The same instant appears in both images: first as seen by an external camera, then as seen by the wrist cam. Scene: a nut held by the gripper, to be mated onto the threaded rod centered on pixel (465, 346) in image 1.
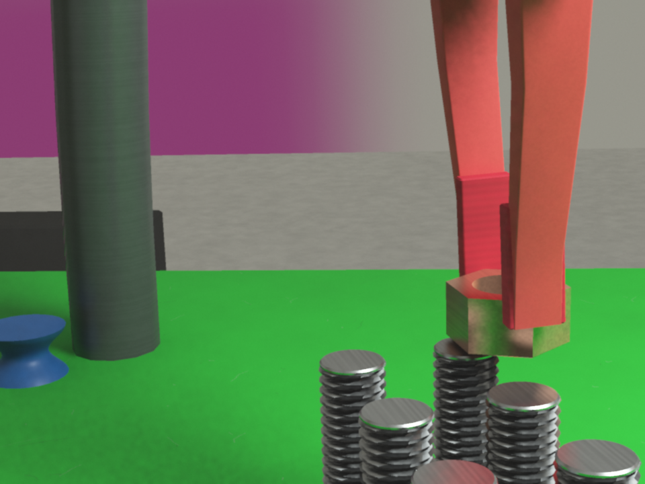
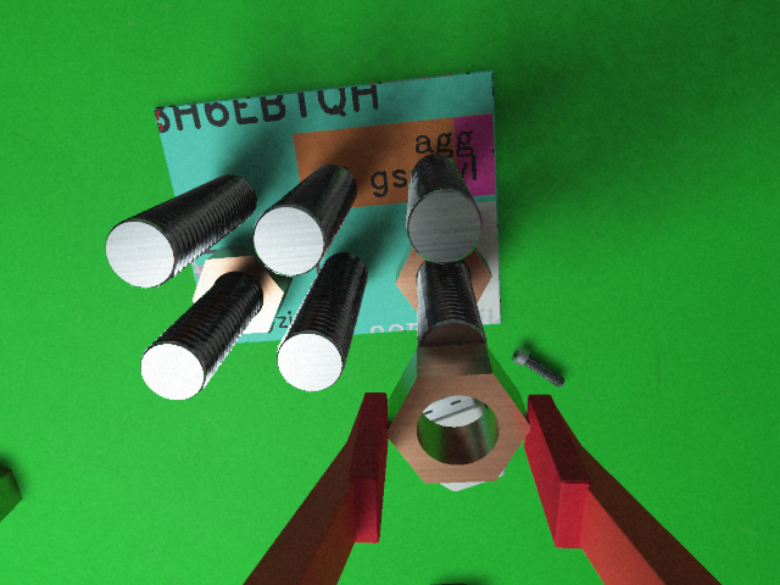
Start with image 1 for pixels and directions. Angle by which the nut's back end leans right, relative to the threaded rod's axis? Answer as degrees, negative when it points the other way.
0
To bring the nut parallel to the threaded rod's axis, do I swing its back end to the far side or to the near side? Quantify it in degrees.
0 degrees
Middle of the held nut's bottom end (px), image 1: (507, 338)
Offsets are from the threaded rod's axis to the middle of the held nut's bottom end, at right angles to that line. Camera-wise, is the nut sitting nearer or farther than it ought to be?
farther
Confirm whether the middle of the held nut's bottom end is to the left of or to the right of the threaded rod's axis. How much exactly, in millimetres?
Right, 12.2 mm
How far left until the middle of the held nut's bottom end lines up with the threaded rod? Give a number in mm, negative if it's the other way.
12.2
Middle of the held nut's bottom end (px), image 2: (453, 395)
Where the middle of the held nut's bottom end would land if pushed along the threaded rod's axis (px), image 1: (506, 341)
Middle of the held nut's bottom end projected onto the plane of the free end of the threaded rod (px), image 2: (453, 393)
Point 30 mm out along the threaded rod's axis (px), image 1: (465, 248)
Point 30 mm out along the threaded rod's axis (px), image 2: (461, 414)
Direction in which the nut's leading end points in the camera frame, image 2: [0.05, -0.35, 0.93]
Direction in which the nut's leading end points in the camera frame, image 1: [0.03, 0.97, 0.24]
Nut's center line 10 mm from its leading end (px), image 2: (455, 415)
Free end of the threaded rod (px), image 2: (453, 352)
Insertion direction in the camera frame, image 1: [0.03, 0.97, 0.24]
